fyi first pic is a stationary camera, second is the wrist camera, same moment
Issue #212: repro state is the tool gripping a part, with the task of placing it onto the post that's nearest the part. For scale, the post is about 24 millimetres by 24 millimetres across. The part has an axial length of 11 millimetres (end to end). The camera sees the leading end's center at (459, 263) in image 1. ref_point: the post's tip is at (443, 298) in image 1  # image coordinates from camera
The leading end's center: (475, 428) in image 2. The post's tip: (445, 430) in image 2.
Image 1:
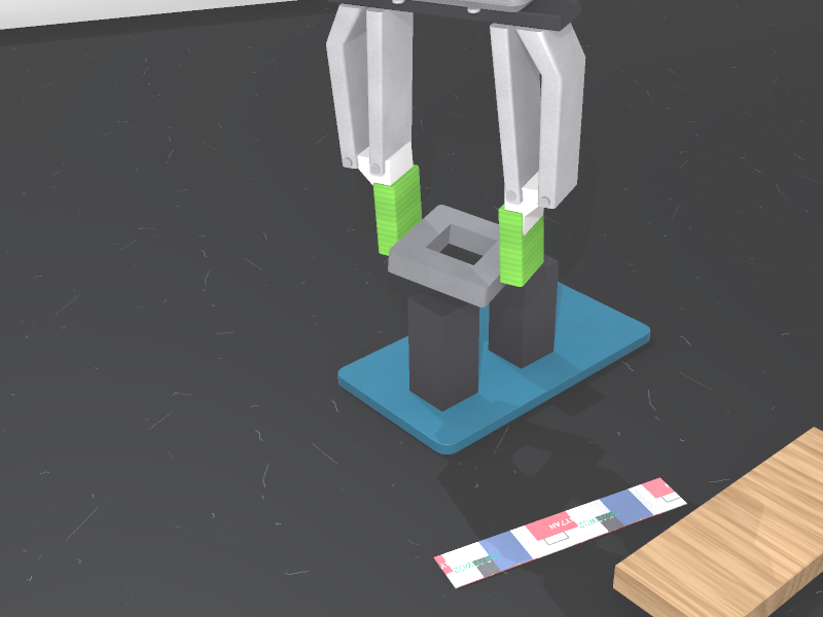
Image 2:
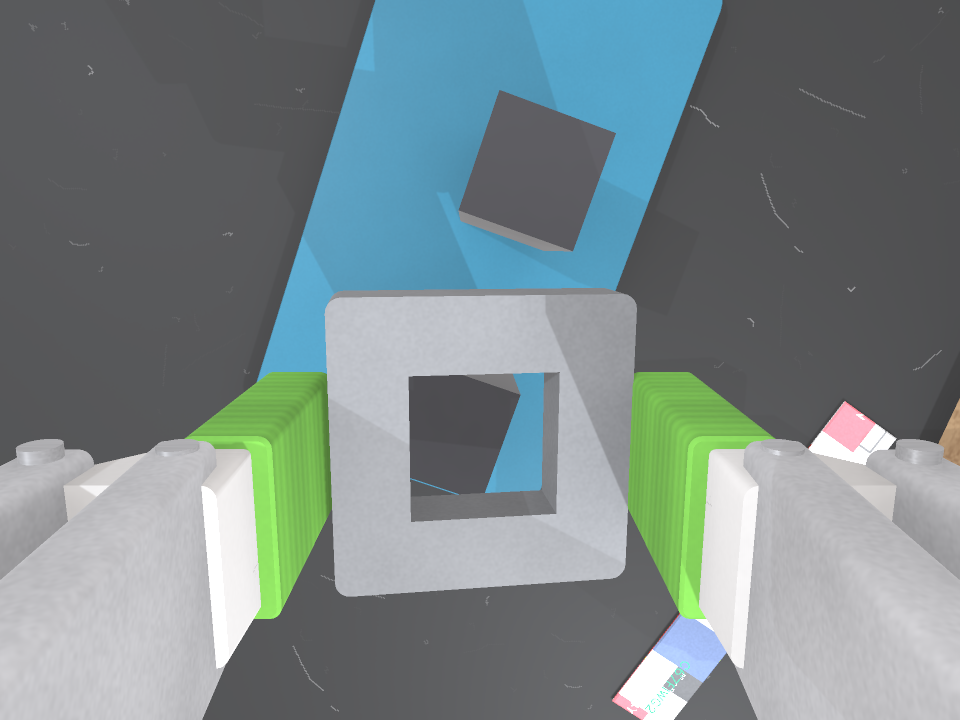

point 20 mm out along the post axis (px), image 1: (443, 260)
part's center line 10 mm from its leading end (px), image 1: (461, 246)
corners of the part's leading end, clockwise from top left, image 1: (385, 271), (438, 223), (531, 256), (483, 309)
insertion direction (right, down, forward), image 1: [0.02, 0.86, 0.51]
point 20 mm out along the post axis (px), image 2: (442, 457)
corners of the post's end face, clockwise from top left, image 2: (408, 356), (520, 394), (481, 501), (371, 465)
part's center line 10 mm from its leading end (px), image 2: (483, 445)
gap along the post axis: 17.6 mm
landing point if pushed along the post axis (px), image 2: (474, 407)
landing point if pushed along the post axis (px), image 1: (459, 296)
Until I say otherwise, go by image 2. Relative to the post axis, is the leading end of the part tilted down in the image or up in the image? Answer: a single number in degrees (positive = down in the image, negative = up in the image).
-2.5
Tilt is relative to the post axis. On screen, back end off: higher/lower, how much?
Lower, 2.5°
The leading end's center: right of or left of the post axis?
right
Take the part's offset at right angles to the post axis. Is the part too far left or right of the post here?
right
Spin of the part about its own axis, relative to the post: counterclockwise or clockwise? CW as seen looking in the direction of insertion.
counterclockwise
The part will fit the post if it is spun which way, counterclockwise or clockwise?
clockwise
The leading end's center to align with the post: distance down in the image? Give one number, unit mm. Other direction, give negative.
+4.8
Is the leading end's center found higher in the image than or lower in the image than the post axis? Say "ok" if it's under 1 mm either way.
higher
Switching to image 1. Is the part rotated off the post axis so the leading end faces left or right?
left
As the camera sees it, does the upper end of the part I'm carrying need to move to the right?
No
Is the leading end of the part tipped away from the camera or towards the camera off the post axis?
away
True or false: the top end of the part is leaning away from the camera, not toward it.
False
